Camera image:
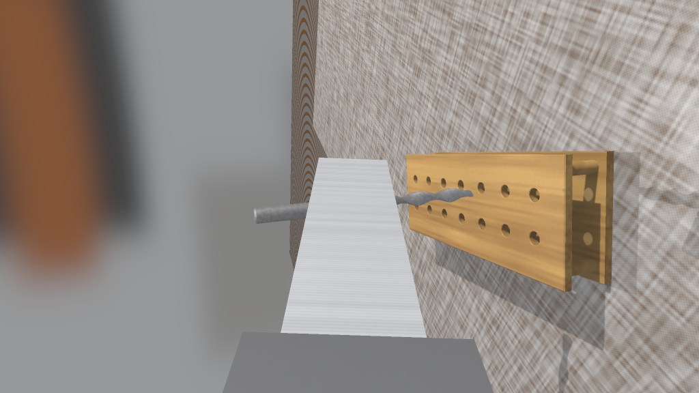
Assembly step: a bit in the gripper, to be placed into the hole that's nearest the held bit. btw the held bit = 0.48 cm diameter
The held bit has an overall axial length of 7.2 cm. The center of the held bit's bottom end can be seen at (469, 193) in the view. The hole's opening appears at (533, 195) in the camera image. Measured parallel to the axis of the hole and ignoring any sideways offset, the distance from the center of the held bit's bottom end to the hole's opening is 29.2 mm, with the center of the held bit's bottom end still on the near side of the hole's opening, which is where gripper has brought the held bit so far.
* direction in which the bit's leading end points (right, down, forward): [0.95, -0.09, 0.29]
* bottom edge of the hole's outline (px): (534, 202)
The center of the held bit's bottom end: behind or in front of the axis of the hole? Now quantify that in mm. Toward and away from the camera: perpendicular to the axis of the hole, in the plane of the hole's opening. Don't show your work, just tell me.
3.2 mm in front
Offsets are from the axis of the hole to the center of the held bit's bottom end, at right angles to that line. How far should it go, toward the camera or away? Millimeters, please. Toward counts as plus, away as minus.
-3.2 mm
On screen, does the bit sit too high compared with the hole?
Yes
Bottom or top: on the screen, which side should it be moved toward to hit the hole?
bottom
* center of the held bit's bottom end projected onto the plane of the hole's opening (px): (539, 185)
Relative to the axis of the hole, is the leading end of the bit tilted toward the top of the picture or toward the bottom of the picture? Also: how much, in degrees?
0°
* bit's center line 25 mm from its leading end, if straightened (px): (402, 200)
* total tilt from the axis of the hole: 0°
